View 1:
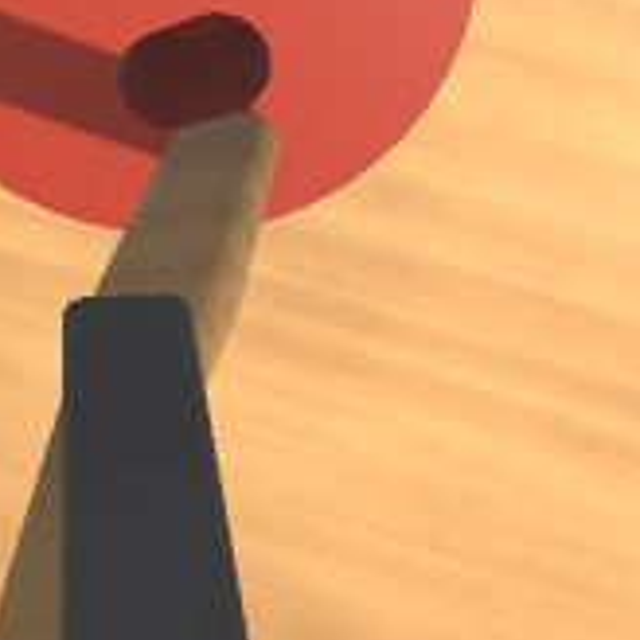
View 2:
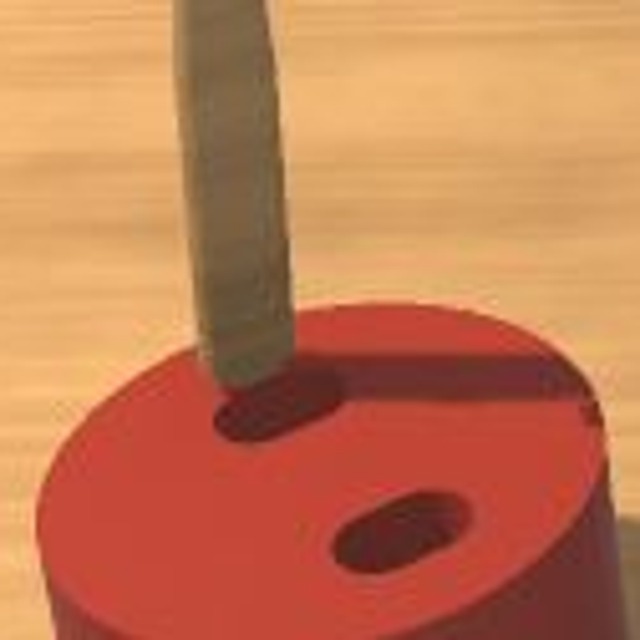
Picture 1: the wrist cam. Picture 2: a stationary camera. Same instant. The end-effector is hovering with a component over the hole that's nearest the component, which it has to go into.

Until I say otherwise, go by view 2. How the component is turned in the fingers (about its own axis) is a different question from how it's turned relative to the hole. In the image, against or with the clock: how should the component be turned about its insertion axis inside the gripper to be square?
with the clock
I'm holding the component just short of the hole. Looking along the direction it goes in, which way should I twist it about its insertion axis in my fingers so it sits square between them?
Clockwise
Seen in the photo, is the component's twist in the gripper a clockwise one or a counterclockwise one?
It's a counterclockwise twist.
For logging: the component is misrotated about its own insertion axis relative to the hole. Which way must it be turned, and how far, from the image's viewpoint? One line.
counterclockwise 6.1 degrees
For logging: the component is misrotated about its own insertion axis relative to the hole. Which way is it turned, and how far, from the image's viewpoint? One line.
clockwise 6.1 degrees
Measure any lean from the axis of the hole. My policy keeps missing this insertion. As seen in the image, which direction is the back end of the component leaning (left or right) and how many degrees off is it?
Right, 3.5 degrees
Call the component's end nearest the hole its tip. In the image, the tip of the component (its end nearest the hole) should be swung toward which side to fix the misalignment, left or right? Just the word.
right
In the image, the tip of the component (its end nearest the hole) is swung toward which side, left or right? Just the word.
left
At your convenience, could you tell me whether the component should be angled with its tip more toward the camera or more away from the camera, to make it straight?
Toward
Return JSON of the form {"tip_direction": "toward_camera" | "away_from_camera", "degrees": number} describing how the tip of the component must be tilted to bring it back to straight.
{"tip_direction": "toward_camera", "degrees": 9.4}
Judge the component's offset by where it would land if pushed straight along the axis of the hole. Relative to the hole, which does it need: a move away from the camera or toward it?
toward
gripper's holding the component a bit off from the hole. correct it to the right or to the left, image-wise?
to the right
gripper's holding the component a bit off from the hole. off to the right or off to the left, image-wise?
to the left
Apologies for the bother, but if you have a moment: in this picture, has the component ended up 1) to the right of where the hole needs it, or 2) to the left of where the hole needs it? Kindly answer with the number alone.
2
